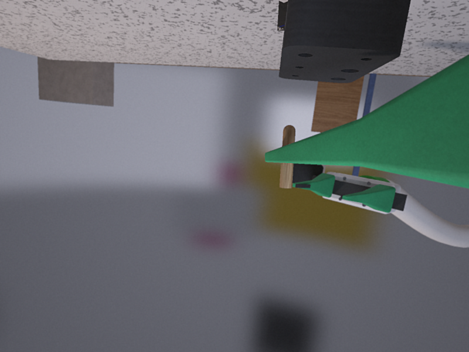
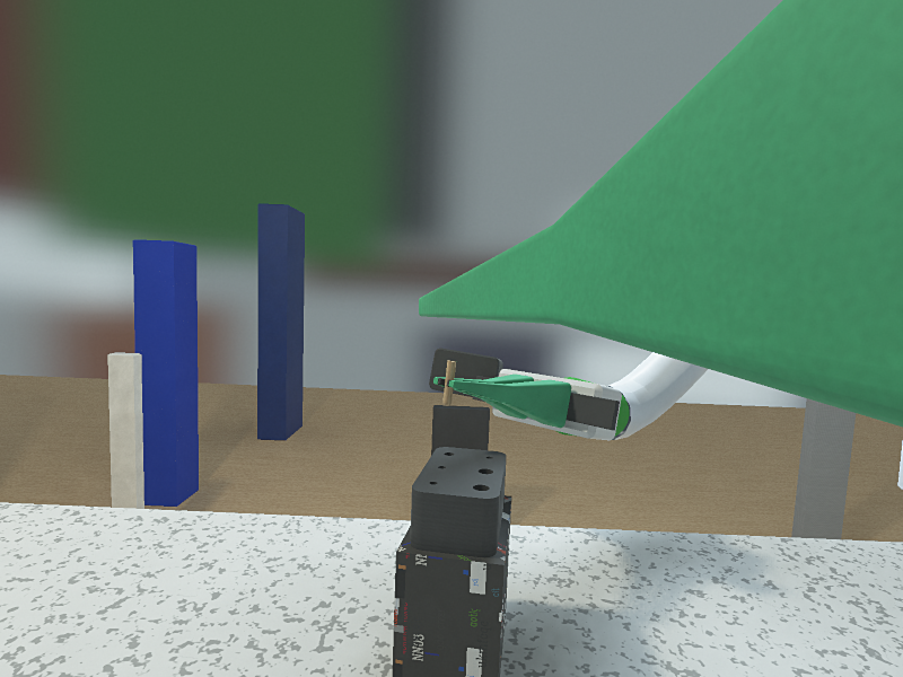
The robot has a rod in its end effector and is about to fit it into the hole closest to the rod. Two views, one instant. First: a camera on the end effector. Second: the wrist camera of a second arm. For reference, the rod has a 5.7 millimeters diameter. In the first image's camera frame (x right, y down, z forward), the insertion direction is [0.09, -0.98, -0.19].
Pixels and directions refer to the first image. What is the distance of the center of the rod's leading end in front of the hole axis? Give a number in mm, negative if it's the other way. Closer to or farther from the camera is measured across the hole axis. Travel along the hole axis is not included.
2

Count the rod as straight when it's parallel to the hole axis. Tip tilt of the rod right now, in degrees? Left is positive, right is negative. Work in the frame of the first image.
+4°

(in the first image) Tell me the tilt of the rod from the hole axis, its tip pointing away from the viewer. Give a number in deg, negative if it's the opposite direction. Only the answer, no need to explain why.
5

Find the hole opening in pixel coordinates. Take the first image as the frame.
(305, 55)

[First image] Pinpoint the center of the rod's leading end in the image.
(289, 125)

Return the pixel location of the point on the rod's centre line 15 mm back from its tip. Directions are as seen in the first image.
(287, 157)

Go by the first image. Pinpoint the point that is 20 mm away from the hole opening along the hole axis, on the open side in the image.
(299, 101)

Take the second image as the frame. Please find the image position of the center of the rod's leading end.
(446, 406)

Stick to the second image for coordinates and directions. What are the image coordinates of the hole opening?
(449, 454)

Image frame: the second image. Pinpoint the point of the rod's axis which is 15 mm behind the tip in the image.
(449, 382)

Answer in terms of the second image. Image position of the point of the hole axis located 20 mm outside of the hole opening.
(450, 423)

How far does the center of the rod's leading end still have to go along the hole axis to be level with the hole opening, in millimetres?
31 mm

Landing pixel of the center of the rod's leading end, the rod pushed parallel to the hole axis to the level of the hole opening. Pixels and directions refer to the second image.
(445, 452)

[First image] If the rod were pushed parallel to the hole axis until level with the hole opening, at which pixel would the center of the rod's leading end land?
(298, 53)
